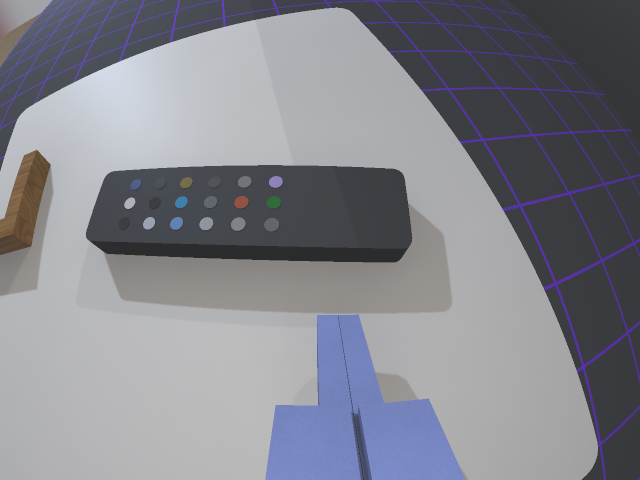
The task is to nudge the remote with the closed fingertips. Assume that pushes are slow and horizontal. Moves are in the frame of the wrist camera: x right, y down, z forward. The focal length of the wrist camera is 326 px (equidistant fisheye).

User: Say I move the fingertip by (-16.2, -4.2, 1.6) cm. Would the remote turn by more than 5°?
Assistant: No.

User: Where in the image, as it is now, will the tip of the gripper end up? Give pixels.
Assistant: (61, 238)
